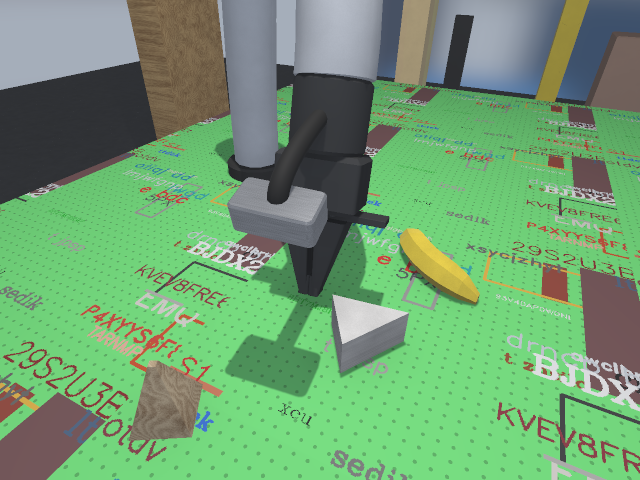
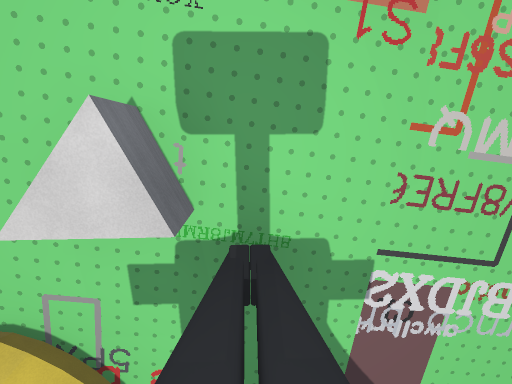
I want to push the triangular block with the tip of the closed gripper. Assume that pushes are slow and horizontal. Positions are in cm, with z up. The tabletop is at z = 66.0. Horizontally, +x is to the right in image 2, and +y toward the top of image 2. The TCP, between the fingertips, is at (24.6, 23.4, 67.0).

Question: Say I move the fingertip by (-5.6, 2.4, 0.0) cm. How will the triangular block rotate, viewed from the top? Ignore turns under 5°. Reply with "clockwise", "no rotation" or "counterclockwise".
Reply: no rotation

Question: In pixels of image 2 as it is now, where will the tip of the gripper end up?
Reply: (126, 211)
